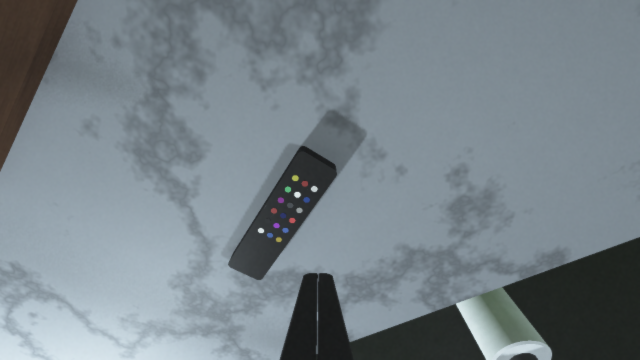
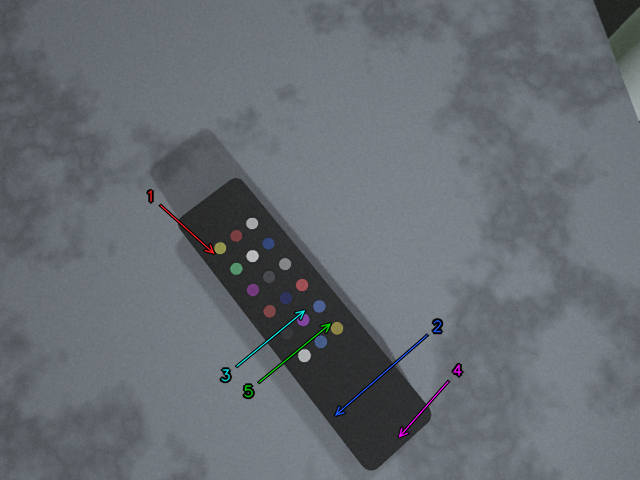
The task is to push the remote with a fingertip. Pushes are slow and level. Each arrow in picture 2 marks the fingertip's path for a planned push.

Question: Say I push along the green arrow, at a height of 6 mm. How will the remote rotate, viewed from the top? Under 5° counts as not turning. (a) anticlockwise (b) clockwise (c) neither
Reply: a
